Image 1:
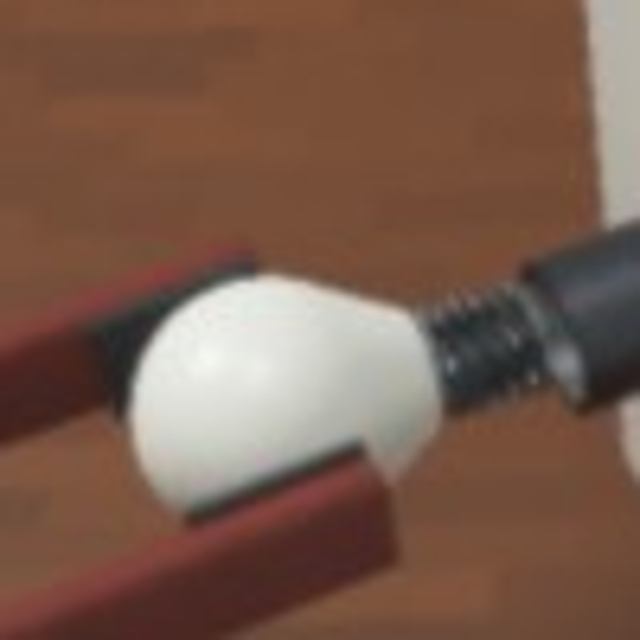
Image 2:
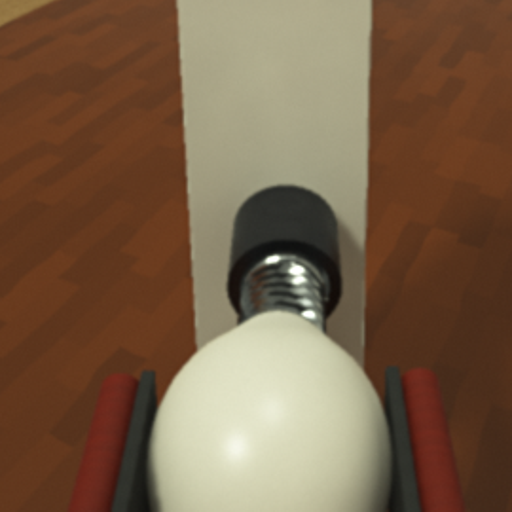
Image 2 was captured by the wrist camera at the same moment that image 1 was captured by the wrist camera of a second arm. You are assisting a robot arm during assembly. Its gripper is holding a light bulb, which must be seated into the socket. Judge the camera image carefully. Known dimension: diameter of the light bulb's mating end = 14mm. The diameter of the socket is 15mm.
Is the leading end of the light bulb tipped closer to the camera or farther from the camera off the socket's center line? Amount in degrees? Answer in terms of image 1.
1 degree farther

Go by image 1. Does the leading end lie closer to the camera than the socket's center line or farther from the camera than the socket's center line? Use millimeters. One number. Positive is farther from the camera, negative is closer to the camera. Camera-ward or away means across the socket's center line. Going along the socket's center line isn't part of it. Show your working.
Image 1: leading end at [532, 336], socket at [555, 340]
Image 2: leading end at [284, 289], socket at [284, 287]
Let g be the gap along the axis, d the offset away from image 1's camera, and s the offset downward in image 1
s ≈ -1.4 mm
In image 1 it looks 2.3 mm out along the axis: 0.97 g + 0.24 d = 2.3
In image 2 it looks 0.0 mm across the axis (right is positive): -0.65 d + 0.76 s = 0.0
Solving: g = 2.8 mm, d = -1.6 mm
Final answer: -1.6

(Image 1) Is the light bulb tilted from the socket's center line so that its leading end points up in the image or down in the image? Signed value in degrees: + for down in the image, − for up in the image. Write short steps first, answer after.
Leading end at [532, 336]
30 mm back along its center line: [286, 410]
If it were straight, that would be at [292, 432]
The difference has a component of 22.9 px up in the image
At about 8.88 px/mm, that's 22.9 / 8.88 = 2.6 mm
Its back end leans asin(2.6 / 30) = 5° that way, so its leading end points down in the image
Final answer: +5
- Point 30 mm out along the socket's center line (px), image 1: [317, 435]
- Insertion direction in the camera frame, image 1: [0.90, -0.37, 0.23]
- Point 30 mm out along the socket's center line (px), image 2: [282, 451]
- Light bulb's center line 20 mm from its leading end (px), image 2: [276, 383]
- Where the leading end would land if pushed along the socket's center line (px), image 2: [285, 277]
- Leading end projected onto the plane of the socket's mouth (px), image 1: [554, 327]

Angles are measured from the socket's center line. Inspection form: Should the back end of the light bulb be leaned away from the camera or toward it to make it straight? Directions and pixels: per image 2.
The back end should be leaned 4° away from the camera.

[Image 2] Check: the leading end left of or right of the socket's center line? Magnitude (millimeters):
0.0 mm
